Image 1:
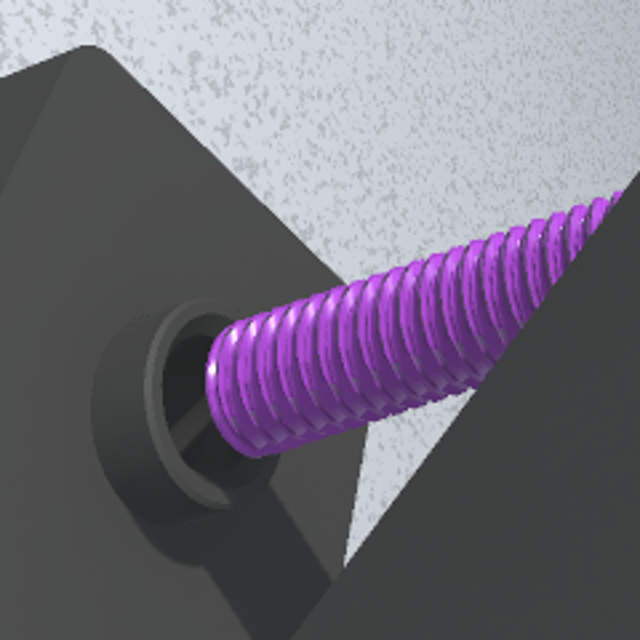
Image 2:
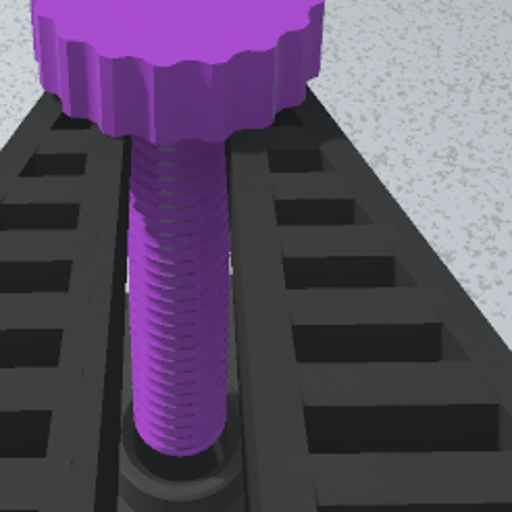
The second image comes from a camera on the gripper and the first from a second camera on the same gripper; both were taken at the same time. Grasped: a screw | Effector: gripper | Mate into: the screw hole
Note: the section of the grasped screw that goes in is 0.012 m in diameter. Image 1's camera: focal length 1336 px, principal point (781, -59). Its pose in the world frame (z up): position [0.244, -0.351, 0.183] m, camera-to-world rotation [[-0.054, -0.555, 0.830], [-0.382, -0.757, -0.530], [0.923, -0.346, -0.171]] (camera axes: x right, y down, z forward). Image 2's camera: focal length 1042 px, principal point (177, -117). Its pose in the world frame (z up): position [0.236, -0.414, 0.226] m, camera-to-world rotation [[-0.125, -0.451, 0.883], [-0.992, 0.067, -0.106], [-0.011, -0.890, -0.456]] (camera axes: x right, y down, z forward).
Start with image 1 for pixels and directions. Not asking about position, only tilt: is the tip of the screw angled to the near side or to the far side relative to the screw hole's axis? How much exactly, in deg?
0.4° to the near side
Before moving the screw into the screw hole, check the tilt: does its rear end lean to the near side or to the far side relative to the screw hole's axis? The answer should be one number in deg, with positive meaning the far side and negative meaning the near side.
0.4
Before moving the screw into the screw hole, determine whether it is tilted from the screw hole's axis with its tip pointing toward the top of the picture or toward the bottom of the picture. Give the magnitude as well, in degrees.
0.2° up
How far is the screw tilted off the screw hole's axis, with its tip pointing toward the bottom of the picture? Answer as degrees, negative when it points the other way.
-0.2
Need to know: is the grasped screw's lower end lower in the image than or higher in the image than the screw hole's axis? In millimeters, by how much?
0.1 mm higher
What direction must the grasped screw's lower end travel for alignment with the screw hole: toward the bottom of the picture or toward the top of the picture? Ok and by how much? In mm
0.1 mm down
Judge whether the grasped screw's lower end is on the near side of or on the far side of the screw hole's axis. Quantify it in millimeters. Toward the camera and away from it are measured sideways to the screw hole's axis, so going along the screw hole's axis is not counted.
0.0 mm
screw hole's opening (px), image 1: (223, 399)
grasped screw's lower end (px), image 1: (247, 390)
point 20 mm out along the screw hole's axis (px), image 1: (423, 331)
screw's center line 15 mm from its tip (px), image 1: (398, 339)
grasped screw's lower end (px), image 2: (180, 414)
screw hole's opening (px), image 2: (180, 428)
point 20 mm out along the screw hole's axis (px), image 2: (179, 317)
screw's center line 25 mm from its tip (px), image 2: (179, 270)
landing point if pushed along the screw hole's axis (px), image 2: (180, 427)
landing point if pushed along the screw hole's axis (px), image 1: (223, 398)
